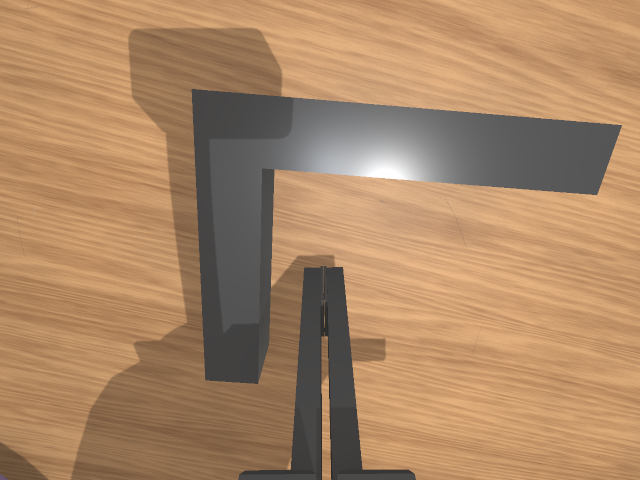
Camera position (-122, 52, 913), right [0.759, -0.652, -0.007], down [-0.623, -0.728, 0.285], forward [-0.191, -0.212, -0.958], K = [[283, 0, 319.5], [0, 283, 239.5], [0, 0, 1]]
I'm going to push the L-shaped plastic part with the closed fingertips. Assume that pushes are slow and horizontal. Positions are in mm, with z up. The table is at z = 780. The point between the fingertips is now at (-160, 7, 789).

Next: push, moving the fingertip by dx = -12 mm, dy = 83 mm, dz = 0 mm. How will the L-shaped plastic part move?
It slides, and turns clockwise by about 30° (seen from above).

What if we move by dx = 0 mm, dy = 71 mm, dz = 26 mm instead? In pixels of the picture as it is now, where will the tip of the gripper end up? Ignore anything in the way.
(188, 172)
